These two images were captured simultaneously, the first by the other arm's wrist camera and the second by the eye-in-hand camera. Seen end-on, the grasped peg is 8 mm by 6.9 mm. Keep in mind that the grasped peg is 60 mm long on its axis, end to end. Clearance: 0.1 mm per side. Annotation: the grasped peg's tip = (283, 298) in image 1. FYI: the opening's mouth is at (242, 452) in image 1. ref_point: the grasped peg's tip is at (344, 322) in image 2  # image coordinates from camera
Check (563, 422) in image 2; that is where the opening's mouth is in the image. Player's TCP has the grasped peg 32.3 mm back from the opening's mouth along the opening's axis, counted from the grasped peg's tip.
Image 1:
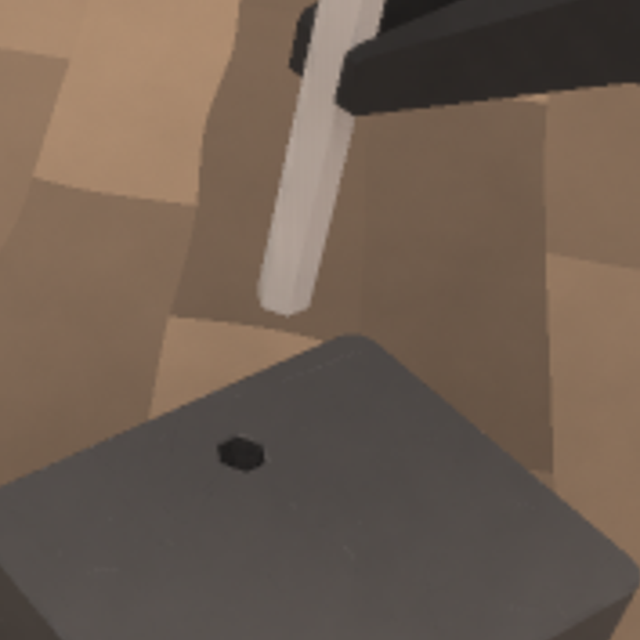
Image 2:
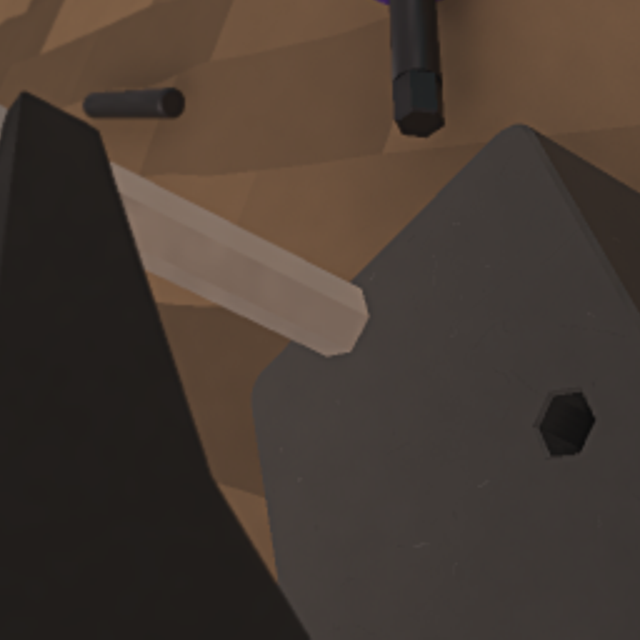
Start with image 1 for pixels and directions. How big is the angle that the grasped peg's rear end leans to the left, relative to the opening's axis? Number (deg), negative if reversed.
0
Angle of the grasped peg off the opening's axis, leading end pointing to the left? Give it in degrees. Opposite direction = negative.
0
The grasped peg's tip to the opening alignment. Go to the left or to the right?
Left
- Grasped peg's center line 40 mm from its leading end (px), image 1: (339, 54)
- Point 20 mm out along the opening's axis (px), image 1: (263, 360)
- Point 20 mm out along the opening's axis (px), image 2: (433, 358)
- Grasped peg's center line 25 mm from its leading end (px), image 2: (148, 226)
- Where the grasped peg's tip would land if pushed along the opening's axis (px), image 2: (561, 429)
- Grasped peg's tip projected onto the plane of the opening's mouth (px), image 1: (247, 453)
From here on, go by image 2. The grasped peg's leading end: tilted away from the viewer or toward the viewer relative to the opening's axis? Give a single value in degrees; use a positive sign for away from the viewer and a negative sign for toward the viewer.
0
